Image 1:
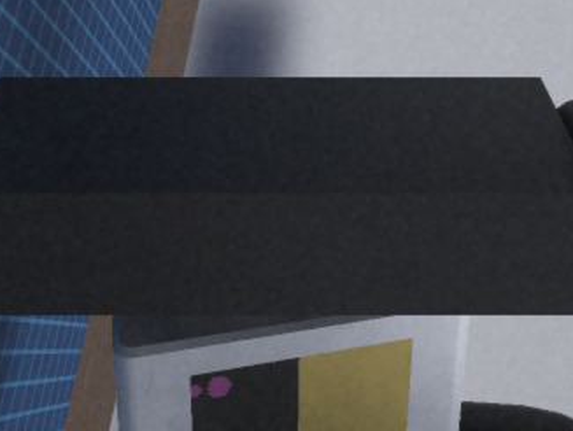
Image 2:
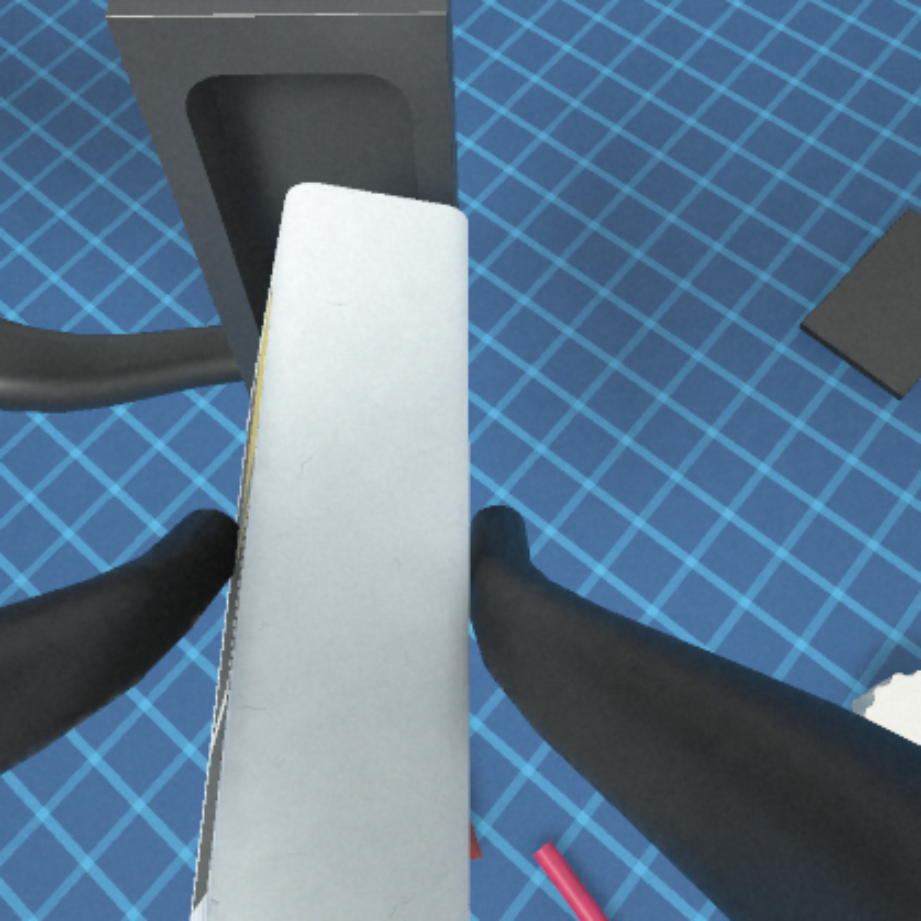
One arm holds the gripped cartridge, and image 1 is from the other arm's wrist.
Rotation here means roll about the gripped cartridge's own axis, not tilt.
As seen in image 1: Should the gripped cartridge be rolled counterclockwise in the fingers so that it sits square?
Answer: no
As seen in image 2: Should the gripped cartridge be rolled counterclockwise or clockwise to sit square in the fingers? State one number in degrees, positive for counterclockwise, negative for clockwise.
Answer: +16
